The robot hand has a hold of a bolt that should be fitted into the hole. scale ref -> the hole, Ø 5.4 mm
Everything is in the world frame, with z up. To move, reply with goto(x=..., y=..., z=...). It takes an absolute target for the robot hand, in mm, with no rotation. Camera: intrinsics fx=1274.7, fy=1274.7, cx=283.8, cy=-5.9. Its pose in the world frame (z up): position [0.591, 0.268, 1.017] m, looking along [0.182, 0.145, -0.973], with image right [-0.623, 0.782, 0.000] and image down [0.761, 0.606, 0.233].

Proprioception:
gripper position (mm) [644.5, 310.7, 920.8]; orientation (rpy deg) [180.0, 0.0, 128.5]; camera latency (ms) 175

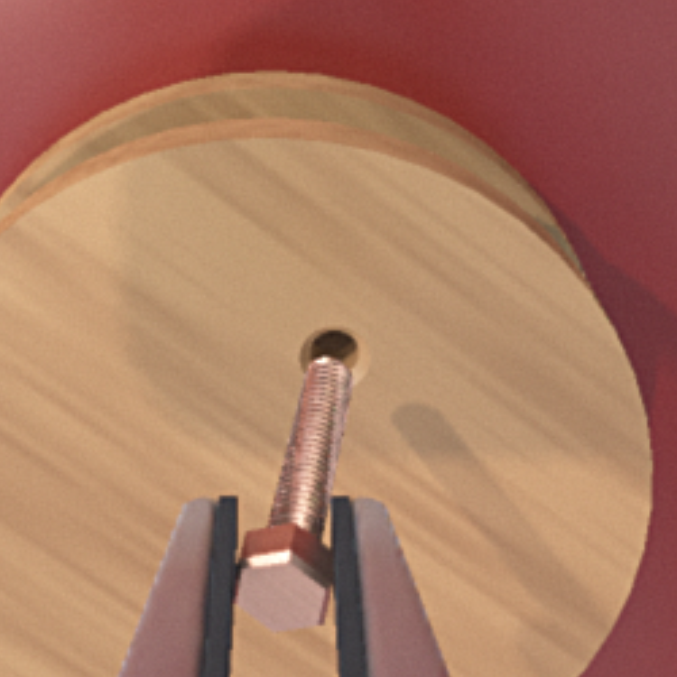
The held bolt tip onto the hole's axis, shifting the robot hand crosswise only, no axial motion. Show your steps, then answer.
Now at [644.5, 310.7, 920.8]
Move by [1.5, 2.3, 0.0]
x: 644.5 + 1.5 = 646.0
y: 310.7 + 2.3 = 313.0
z: 920.8 + 0.0 = 920.8
Answer: goto(x=646.0, y=313.0, z=920.8)
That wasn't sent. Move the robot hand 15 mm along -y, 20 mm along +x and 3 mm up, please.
goto(x=664.5, y=295.7, z=923.8)
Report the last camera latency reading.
175 ms
